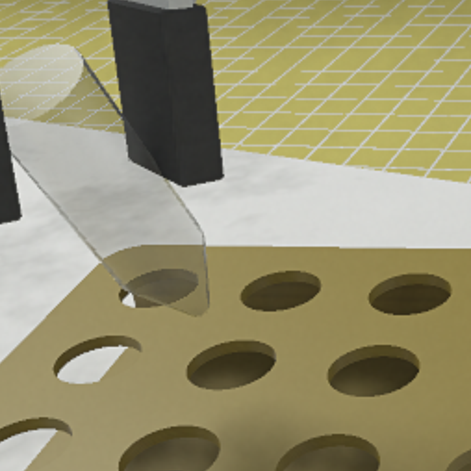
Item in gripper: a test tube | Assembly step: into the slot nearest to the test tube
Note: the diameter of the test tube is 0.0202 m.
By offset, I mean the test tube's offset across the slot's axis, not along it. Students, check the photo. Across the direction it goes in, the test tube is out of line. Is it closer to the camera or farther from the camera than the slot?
Closer
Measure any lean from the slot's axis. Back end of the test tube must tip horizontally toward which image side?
Right
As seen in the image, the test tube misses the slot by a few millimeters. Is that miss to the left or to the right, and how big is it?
To the left, 4.0 mm
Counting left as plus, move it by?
-4.0 mm
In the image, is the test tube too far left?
Yes
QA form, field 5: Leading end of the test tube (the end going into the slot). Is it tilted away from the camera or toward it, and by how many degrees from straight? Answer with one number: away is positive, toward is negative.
17.7°
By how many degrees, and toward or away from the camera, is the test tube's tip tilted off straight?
17.7 degrees, away from the camera.
